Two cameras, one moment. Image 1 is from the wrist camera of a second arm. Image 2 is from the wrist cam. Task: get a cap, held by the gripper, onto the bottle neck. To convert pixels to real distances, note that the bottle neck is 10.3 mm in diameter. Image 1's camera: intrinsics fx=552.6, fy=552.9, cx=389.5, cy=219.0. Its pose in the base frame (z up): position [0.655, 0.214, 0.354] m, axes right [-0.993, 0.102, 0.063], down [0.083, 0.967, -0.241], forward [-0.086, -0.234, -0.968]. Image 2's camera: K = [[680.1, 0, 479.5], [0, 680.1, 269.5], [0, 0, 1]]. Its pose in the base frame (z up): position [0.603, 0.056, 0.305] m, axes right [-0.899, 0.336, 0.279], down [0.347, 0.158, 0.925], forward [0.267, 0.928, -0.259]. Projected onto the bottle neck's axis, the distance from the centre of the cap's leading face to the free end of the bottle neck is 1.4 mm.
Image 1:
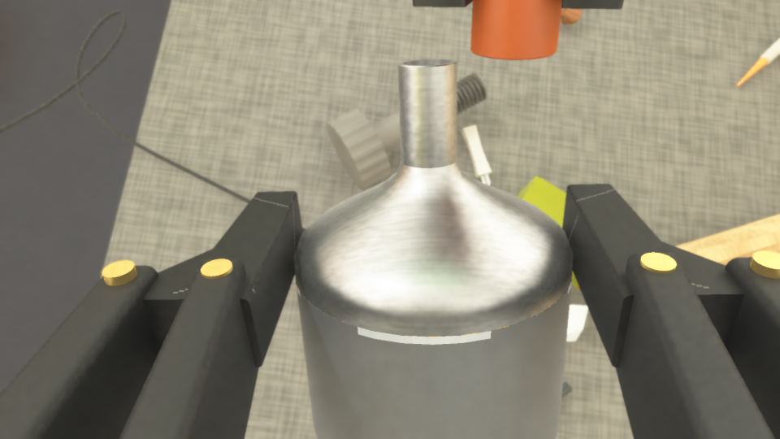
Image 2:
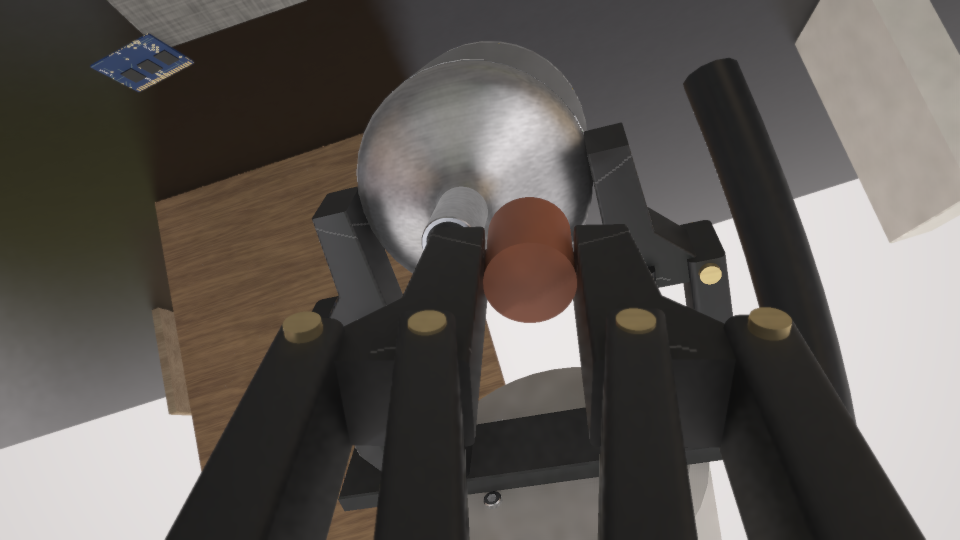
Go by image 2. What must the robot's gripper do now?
Swing the cap's rear end 4° left and 5° closer to the camera, pivoting on its leading end. Move the cap 13 mm left and 6 mm farther from the camera. Then push it straight on.
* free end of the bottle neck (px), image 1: [427, 62]
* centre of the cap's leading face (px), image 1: [512, 51]
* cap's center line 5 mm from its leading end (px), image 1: [515, 20]
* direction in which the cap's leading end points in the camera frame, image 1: [0.03, 0.88, 0.47]
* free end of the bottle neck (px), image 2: [449, 243]
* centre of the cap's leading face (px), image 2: [529, 234]
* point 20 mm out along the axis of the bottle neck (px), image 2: [429, 293]
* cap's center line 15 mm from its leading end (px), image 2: [529, 278]
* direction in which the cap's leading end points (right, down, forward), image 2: [0.06, -0.50, 0.87]
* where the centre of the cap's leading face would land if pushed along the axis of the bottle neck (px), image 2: [529, 231]
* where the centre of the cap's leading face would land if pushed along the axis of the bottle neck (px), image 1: [512, 59]
